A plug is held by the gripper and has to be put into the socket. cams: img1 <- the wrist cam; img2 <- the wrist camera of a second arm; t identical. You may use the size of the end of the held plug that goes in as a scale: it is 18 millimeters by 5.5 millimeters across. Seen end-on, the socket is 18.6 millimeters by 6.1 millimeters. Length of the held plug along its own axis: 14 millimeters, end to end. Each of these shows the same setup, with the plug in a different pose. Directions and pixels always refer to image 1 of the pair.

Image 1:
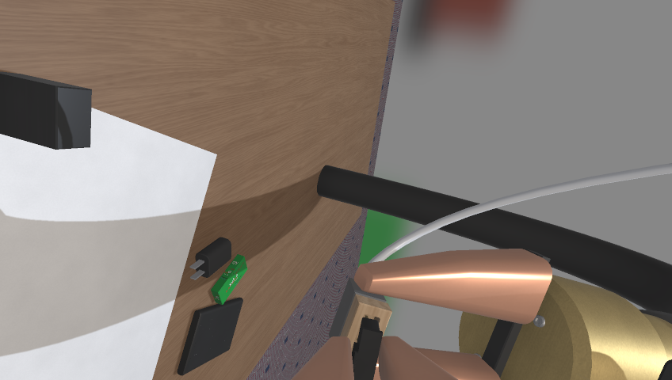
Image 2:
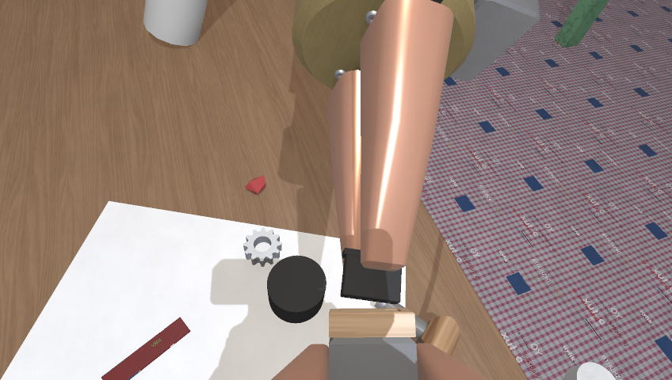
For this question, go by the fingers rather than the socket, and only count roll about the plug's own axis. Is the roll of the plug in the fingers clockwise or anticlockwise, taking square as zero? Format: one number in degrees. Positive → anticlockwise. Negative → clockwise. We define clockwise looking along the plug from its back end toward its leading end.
-12
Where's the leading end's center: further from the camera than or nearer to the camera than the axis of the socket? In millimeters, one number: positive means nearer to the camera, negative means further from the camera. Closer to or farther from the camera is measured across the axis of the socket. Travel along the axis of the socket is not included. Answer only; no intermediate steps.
0
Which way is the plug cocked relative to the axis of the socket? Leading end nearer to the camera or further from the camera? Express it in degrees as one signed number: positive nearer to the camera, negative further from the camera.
-13
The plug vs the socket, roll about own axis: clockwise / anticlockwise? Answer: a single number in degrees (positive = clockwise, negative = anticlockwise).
-7
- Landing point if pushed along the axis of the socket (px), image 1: (363, 339)
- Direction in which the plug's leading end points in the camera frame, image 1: [0.05, 0.03, 1.00]

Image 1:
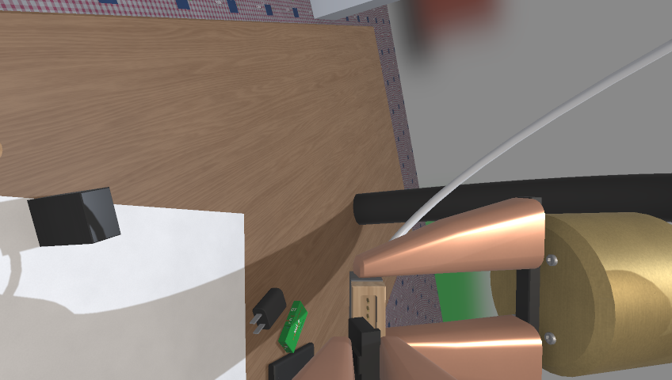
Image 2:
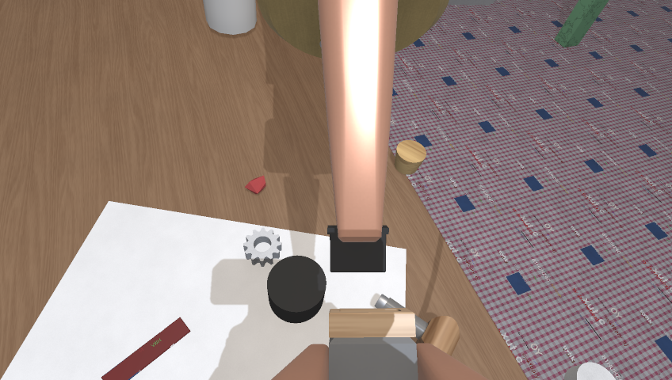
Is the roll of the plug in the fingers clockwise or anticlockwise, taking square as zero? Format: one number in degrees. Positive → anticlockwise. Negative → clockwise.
0
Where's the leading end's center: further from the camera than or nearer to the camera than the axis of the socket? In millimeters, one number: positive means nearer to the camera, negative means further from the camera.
-2
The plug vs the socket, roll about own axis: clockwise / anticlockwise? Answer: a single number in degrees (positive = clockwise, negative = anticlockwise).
0
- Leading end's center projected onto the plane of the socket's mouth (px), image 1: (353, 329)
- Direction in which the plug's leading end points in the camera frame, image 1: [-0.27, -0.02, 0.96]

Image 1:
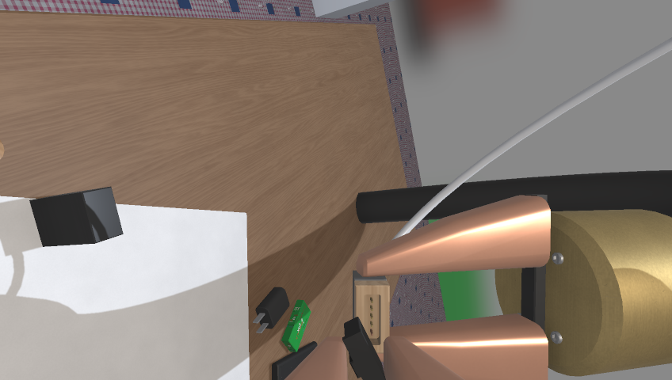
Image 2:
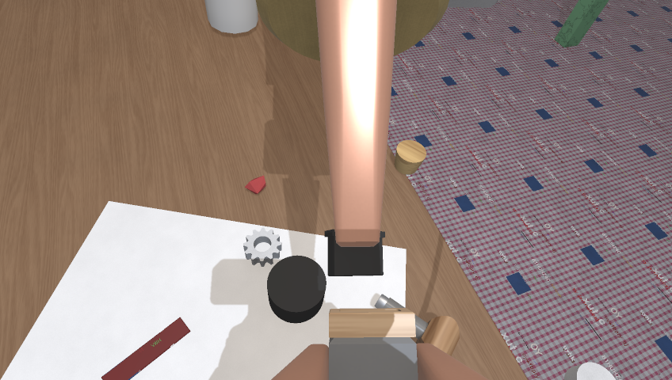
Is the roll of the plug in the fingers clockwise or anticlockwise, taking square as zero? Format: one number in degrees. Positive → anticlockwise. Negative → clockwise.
26
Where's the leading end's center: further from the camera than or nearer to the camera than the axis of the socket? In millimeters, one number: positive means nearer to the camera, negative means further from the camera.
-3
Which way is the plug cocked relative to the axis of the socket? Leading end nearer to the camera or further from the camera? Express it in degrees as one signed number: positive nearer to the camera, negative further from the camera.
0
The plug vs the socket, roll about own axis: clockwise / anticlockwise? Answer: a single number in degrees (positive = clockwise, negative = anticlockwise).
-26
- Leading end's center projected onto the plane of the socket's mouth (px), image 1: (360, 330)
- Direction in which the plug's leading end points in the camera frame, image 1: [0.00, -0.03, 1.00]

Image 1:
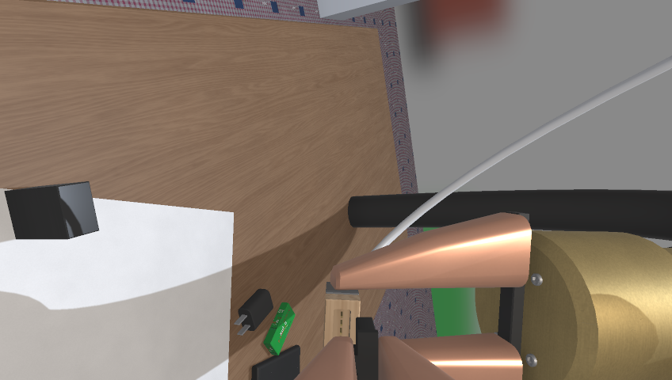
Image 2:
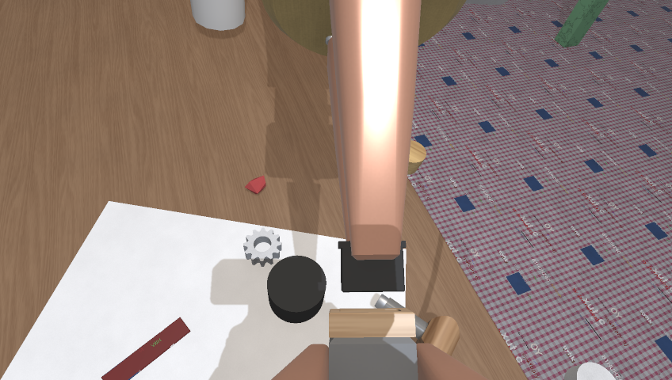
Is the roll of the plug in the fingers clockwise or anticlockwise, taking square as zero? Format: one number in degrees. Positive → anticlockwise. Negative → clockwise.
0
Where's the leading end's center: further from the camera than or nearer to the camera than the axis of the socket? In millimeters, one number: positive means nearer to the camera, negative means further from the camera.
-1
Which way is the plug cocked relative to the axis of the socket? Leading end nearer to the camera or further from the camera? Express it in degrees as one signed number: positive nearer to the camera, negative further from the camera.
0
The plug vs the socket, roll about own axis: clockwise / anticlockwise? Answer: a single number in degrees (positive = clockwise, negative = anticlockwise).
-3
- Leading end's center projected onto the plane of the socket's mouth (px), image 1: (362, 335)
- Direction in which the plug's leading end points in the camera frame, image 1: [0.00, -0.03, 1.00]

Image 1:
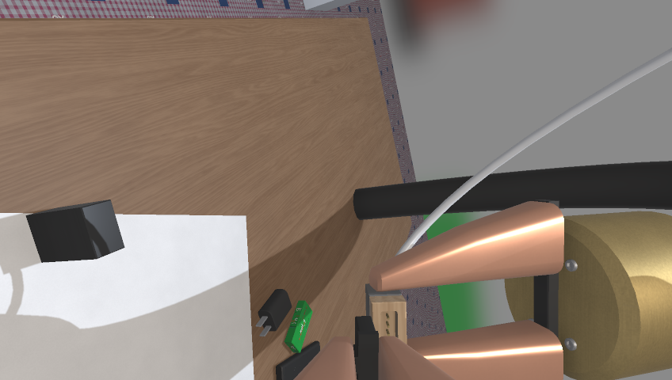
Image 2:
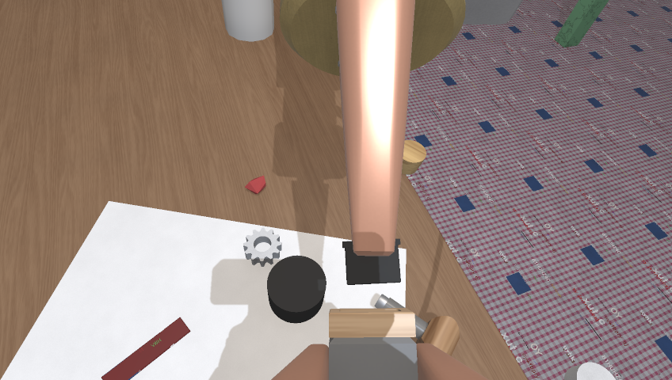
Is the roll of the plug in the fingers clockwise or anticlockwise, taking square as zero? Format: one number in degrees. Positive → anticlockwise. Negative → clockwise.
0
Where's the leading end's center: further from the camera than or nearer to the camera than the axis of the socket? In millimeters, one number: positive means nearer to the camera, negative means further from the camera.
5
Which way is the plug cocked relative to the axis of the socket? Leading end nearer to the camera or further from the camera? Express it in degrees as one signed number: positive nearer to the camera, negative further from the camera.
3
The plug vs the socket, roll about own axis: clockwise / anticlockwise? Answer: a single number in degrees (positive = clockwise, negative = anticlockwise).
1
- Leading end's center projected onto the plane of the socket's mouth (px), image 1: (361, 331)
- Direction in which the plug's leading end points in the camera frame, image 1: [-0.04, -0.09, 0.99]

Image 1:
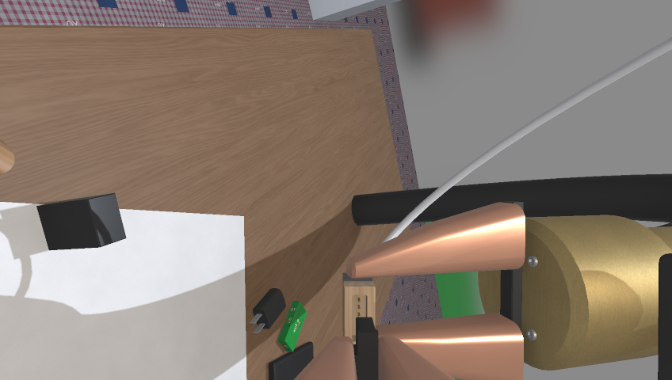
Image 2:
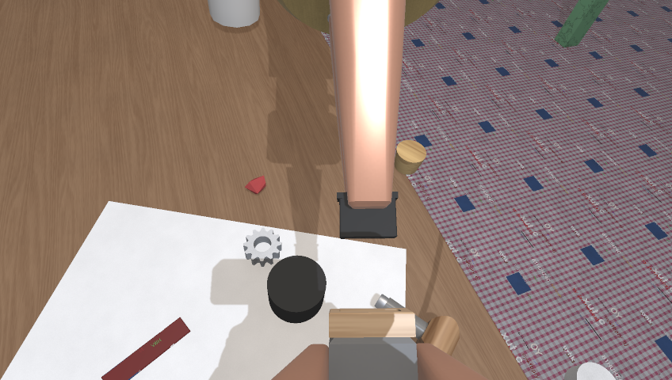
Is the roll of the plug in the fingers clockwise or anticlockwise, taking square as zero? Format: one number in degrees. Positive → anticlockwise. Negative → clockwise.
0
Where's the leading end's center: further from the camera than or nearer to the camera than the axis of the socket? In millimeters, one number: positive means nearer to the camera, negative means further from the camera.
0
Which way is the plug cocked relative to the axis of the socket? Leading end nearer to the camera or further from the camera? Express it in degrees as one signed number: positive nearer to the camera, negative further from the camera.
0
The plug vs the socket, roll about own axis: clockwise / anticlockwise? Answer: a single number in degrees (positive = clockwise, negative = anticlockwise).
0
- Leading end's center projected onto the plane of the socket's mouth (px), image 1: (359, 318)
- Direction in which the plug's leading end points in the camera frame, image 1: [0.00, -0.03, 1.00]
